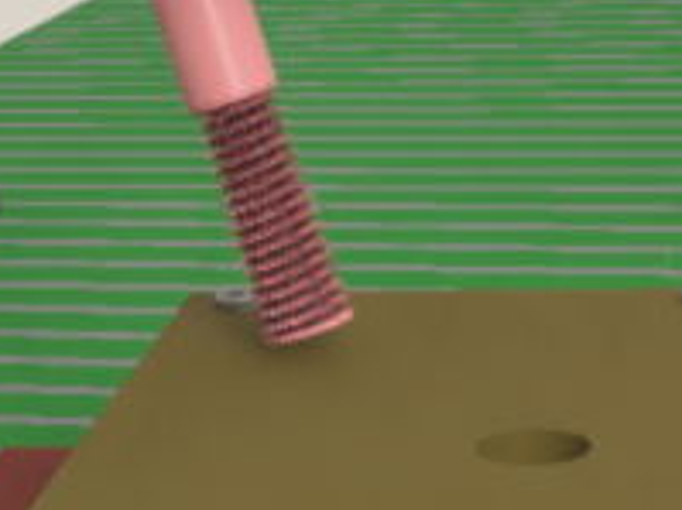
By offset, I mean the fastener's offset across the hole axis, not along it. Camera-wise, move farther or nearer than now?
Nearer

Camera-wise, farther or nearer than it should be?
Farther

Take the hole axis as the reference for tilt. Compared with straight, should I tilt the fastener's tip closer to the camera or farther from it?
Farther from the camera.

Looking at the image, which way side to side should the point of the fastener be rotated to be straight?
Left

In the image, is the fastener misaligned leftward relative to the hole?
Yes

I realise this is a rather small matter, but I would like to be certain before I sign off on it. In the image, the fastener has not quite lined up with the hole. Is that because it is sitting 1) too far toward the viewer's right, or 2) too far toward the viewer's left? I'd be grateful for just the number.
2
